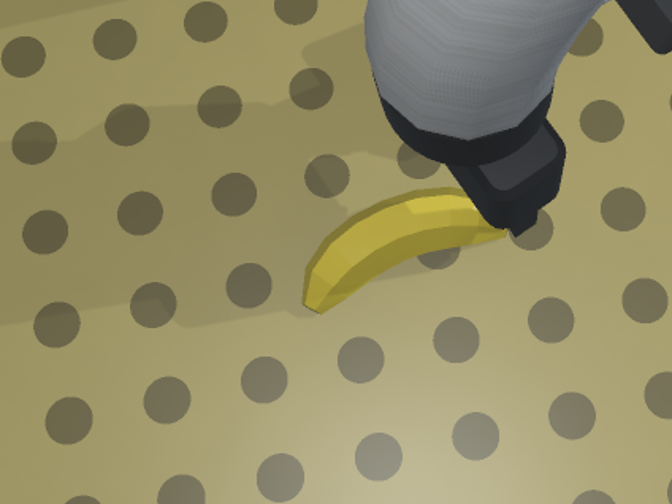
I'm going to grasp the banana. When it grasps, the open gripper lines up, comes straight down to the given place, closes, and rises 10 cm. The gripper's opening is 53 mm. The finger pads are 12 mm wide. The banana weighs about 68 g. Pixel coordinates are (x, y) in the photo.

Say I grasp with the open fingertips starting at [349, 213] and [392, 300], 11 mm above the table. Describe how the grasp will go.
It's held firmly, and lifts cleanly.
